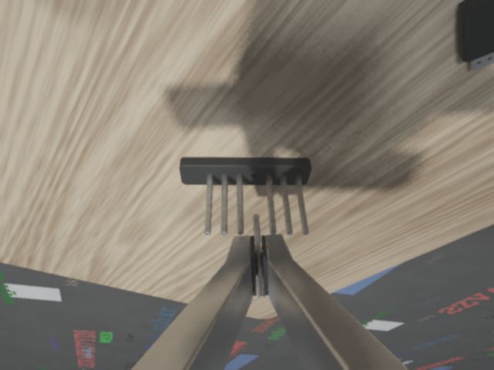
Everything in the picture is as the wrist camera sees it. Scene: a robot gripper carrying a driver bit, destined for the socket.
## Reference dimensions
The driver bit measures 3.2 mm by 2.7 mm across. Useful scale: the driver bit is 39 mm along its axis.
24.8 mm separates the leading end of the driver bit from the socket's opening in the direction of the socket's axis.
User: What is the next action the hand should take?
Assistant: Tilt the driver bit's rear end 9° nearer to the camera, pivoting on its tip. Turn it 5° clockwise, as seen from its rear end. Then guide it straight in.
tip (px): (255, 215)
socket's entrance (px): (254, 175)
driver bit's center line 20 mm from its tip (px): (258, 255)
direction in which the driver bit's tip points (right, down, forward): [-0.05, -0.88, 0.47]
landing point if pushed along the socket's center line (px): (253, 175)
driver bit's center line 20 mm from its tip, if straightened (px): (257, 252)
